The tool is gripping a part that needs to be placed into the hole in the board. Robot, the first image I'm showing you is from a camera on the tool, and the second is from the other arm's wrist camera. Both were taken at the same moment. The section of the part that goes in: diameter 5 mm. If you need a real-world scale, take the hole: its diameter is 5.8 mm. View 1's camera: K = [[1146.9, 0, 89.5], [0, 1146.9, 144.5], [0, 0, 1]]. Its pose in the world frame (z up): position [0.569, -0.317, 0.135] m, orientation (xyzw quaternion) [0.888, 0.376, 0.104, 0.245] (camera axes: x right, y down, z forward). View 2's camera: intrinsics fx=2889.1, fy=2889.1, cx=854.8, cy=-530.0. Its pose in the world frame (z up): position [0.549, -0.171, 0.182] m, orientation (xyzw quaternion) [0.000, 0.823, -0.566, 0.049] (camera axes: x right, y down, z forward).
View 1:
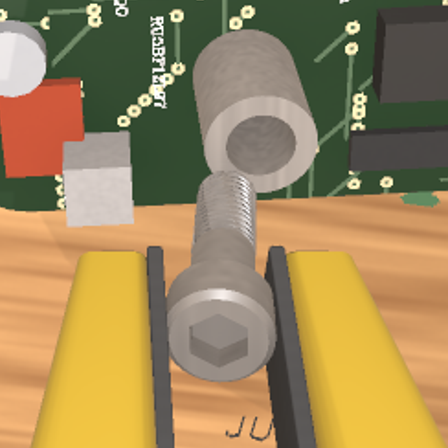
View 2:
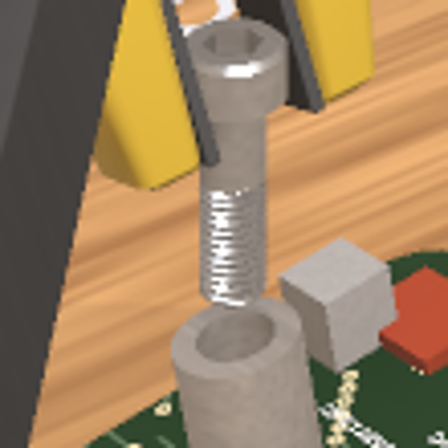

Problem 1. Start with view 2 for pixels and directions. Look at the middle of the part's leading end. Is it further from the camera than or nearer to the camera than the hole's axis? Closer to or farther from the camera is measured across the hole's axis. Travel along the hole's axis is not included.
further
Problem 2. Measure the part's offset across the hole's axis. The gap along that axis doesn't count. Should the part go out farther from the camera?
No
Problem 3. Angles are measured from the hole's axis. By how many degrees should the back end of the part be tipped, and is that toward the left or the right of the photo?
9°, toward the left.
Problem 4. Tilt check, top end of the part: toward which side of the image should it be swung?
Left
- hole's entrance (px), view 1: x=261, y=145
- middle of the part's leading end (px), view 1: x=226, y=194
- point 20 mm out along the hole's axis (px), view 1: x=299, y=298
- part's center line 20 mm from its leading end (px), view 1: x=218, y=335
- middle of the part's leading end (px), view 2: x=232, y=288
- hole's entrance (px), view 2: x=235, y=336
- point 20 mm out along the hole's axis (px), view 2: x=191, y=100
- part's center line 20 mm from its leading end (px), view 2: x=233, y=50
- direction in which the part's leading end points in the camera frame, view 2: [-0.07, 0.94, 0.32]
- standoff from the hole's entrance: 0.5 mm
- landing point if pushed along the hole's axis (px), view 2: x=233, y=294
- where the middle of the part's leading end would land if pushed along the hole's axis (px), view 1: x=226, y=191
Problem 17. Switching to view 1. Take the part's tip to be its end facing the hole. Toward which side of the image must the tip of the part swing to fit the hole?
Left
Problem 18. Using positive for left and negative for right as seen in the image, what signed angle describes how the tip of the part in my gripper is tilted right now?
-6°
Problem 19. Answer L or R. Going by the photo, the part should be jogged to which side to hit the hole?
R
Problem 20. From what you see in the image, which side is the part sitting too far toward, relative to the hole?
The left
